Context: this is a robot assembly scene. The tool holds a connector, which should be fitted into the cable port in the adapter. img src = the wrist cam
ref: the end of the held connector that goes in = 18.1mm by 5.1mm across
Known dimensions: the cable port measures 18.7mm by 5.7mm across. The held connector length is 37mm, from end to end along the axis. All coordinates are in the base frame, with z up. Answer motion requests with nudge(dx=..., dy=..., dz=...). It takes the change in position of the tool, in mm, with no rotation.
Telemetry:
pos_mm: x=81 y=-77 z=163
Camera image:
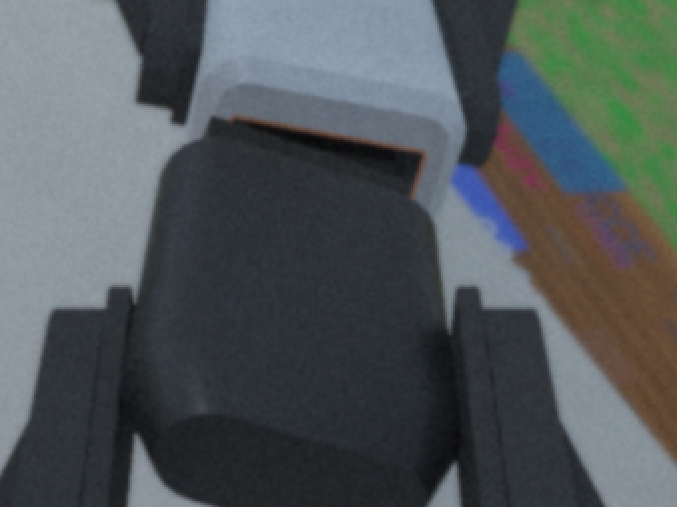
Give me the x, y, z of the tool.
x=81 y=-77 z=163
